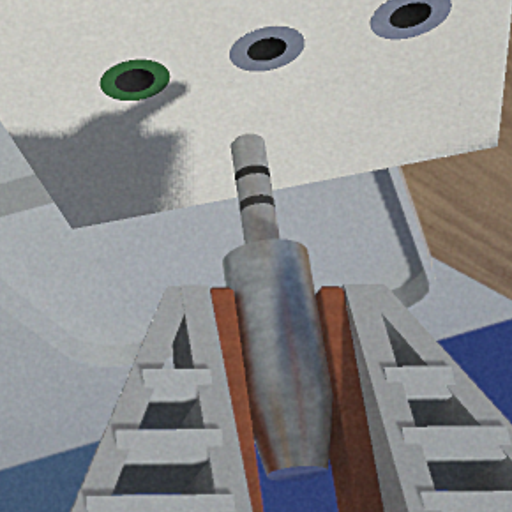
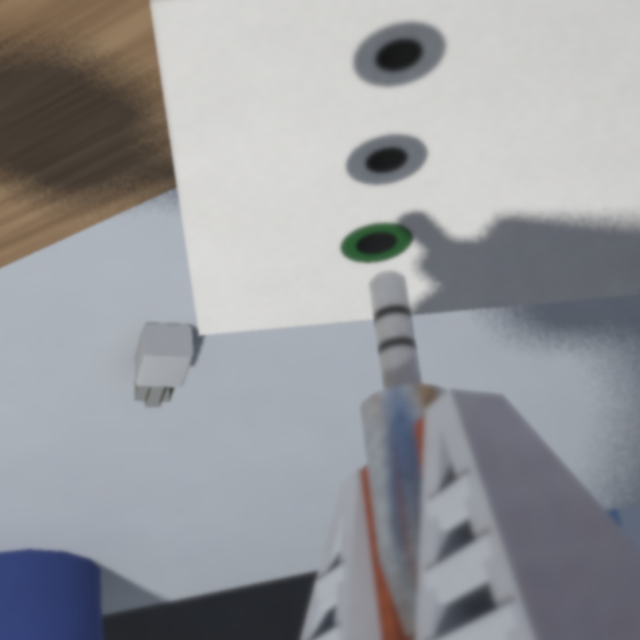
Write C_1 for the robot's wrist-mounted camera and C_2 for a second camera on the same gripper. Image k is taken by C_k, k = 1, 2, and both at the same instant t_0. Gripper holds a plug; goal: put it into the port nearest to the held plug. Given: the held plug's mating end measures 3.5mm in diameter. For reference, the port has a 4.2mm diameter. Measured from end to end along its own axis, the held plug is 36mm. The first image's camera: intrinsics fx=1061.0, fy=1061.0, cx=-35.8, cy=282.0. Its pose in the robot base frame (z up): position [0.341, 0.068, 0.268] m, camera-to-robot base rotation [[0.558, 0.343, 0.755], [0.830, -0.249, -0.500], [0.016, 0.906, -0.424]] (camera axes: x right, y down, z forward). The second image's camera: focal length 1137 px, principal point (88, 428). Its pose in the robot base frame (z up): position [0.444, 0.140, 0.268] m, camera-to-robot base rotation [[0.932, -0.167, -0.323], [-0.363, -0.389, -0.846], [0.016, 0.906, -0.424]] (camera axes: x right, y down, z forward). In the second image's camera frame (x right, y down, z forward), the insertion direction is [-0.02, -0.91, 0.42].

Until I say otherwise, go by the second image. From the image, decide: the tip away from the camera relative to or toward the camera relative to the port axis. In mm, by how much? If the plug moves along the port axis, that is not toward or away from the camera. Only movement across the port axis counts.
Away, 3.2 mm

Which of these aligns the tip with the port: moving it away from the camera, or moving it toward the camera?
Toward
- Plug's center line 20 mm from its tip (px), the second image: (414, 463)
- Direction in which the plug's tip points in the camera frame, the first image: [-0.02, -0.91, 0.42]
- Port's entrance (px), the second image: (386, 160)
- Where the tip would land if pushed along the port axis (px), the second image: (372, 182)
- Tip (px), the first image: (246, 139)
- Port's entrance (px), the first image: (266, 49)
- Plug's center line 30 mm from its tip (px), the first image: (288, 411)
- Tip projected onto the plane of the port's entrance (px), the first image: (233, 50)
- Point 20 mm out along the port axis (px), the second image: (413, 333)
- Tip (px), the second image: (386, 277)

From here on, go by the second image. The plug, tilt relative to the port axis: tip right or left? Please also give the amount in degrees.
0°

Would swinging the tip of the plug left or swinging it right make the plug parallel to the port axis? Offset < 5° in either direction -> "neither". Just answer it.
neither

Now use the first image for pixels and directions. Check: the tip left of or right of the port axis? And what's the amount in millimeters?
Left, 3.5 mm

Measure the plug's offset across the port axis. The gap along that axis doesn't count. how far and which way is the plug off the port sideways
3.5 mm left
